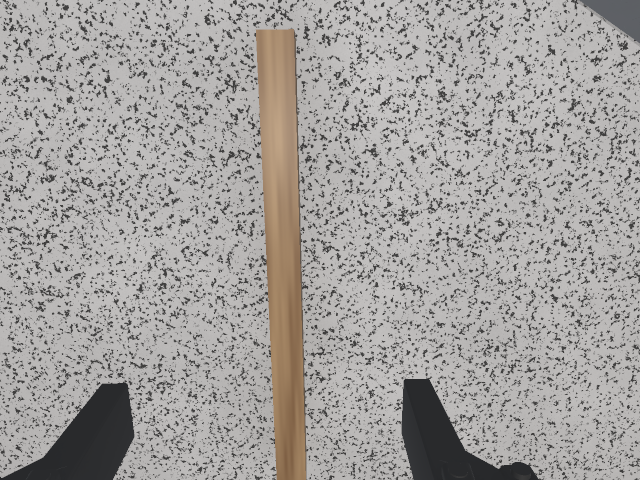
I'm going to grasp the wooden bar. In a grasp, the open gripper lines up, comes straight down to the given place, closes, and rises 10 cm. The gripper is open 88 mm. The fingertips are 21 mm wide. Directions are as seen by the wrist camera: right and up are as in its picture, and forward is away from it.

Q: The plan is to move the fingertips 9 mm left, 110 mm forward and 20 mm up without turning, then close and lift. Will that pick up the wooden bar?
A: Yes.

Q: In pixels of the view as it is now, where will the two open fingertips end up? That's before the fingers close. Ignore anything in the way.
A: [188, 305] and [352, 303]

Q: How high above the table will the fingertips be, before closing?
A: 15 mm

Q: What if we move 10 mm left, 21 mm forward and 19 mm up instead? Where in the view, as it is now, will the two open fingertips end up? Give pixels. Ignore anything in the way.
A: [126, 339] and [366, 335]
